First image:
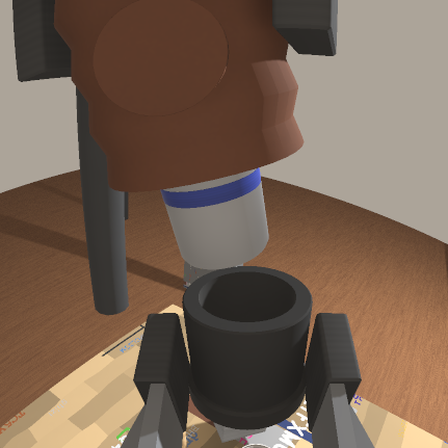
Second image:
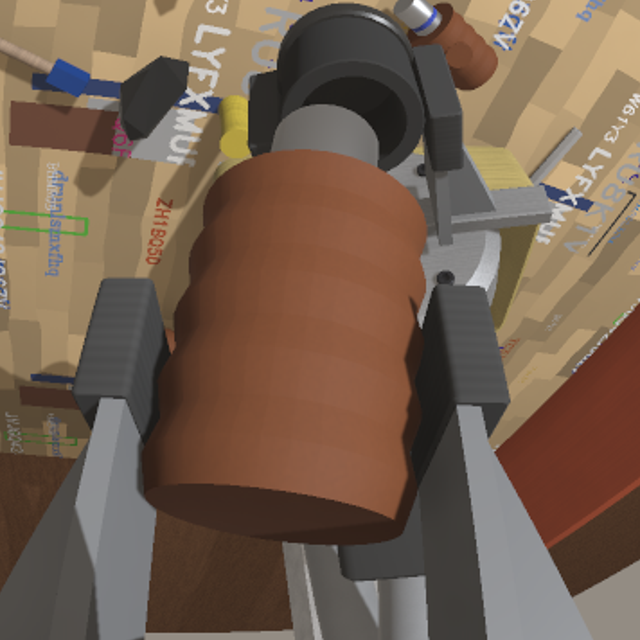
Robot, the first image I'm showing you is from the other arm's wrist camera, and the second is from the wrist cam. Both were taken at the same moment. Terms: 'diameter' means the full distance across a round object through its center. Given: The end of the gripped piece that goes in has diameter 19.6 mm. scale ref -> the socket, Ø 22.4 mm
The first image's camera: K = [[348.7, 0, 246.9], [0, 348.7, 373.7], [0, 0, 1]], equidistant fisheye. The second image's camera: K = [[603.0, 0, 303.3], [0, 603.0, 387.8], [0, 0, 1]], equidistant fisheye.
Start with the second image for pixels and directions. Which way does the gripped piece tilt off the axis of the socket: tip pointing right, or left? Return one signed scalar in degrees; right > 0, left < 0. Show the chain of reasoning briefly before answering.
Tip at [326, 142]
50 mm back along its center line: [291, 383]
If it were straight, that would be at [334, 354]
The difference has a component of 47.5 px left
At about 7.28 px/mm, that's 47.5 / 7.28 = 6.5 mm
Its rear end leans asin(6.5 / 50) = 7° that way, so its tip points right
Final answer: 7
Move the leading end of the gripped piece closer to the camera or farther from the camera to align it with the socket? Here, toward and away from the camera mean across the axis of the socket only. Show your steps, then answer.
The second image: tip at [326, 142], socket at [352, 123]
The first image: tip at [224, 245], socket at [247, 293]
Let g be the gap along the axis, d the offset away from the second image's camera, and s the offset to the right in the second image
s ≈ -5.3 mm
In the second image it looks 3.0 mm out along the axis: 0.52 g + 0.85 d + 0.03 s = 3.0
In the first image it looks 11.0 mm out along the axis: 0.86 g - 0.51 d - 0.06 s = 11.0
Solving: g = 10.7 mm, d = -2.8 mm
Final answer: farther
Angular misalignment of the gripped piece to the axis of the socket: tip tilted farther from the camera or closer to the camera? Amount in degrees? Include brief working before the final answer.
Tip at [326, 142]
50 mm back along its center line: [291, 383]
If it were straight, that would be at [334, 354]
The difference has a component of 32.9 px farther from the camera
At about 4.25 px/mm, that's 32.9 / 4.25 = 7.7 mm
Its rear end leans asin(7.7 / 50) = 9° that way, so its tip points closer to the camera
Final answer: 9° closer
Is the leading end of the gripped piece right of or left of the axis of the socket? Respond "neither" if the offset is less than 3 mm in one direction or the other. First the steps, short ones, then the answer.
Tip at [326, 142], socket at [352, 123]
Gap along the axis ≈ 10.7 mm
Pushed straight in, it lands at [325, 113]
Its miss has a component of 26.4 px left
Scale that way ≈ 4.95 px/mm
Offset = 26.4 / 4.95 = 5.3 mm
Final answer: left
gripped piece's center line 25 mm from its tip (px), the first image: [200, 137]
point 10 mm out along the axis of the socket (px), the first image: [247, 254]
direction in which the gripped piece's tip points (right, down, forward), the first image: [0.15, 0.61, 0.78]
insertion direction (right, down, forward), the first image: [0.00, 0.72, 0.70]
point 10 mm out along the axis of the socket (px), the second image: [355, 150]
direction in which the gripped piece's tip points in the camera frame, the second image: [0.12, -0.91, 0.40]
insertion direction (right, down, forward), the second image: [0.01, -0.83, 0.55]
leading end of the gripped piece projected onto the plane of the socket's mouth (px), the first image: [226, 286]
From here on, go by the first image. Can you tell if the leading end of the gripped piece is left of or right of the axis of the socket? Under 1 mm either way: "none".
left
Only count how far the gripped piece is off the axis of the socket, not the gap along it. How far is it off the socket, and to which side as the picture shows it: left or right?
4.8 mm to the left
